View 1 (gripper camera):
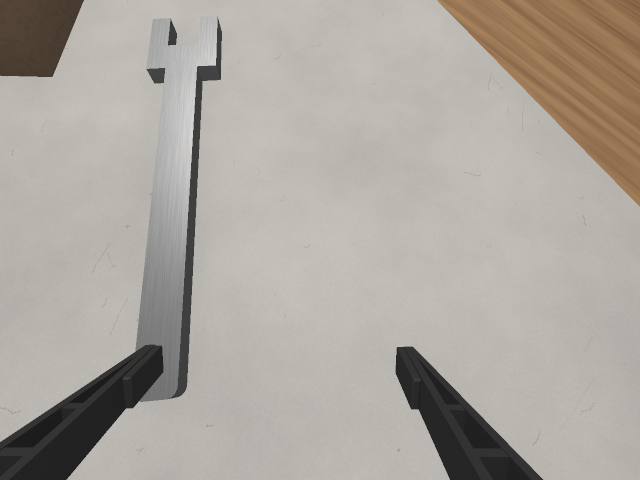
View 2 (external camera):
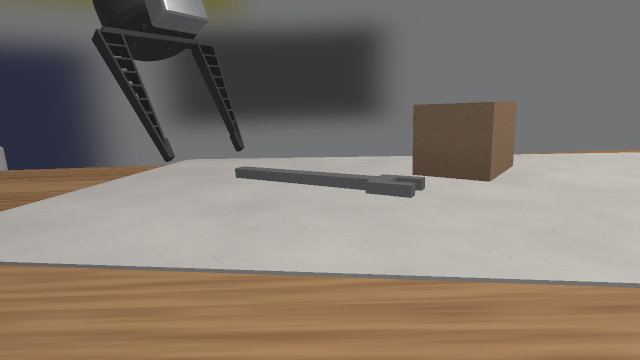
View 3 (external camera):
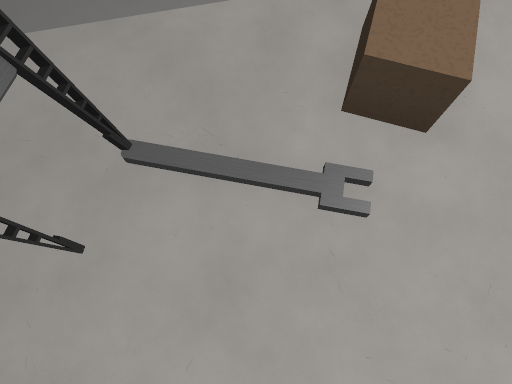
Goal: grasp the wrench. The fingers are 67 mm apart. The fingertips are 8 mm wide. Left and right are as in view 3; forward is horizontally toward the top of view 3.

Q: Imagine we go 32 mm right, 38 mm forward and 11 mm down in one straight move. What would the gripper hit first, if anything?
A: Nothing
